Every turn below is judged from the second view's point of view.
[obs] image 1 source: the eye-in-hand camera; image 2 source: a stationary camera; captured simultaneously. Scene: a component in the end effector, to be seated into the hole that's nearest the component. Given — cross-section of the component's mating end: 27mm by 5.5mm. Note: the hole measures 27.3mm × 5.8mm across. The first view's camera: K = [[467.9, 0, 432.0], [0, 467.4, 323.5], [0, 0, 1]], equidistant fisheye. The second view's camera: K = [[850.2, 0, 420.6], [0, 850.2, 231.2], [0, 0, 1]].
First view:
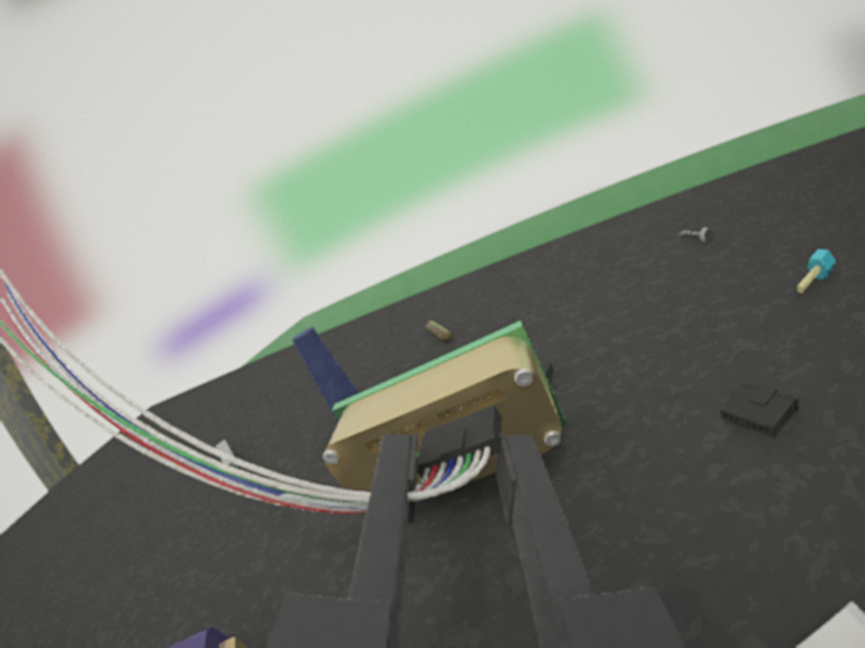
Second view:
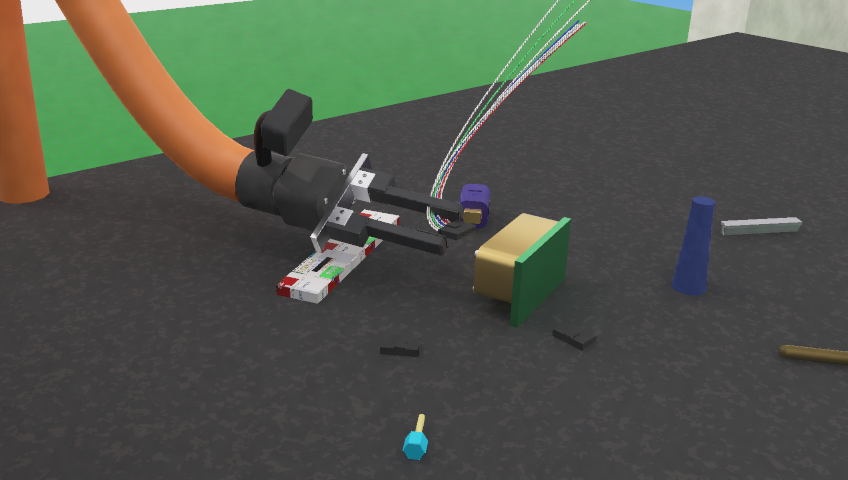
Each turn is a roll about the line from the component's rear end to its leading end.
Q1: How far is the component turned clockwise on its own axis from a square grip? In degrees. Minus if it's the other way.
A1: 31.6
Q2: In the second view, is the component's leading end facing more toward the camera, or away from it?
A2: Toward
